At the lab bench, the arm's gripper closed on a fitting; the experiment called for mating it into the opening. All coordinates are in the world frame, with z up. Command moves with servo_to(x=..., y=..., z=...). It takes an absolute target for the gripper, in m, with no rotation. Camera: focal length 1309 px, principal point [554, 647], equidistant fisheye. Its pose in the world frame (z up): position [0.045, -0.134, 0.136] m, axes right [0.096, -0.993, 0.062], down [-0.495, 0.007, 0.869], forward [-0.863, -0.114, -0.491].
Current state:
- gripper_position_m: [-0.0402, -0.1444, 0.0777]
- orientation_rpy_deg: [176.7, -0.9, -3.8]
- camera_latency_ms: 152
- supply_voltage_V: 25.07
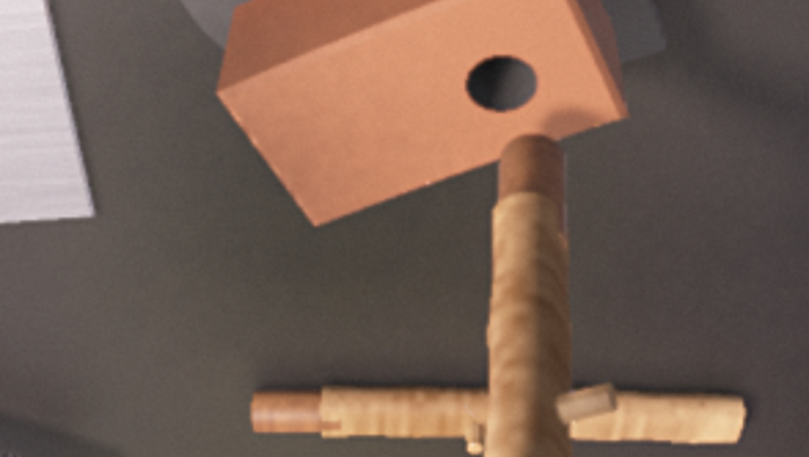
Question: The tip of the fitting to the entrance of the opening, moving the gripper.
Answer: servo_to(x=-0.0360, y=-0.1412, z=0.0710)
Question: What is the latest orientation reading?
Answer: [176.7, -0.9, -3.8]
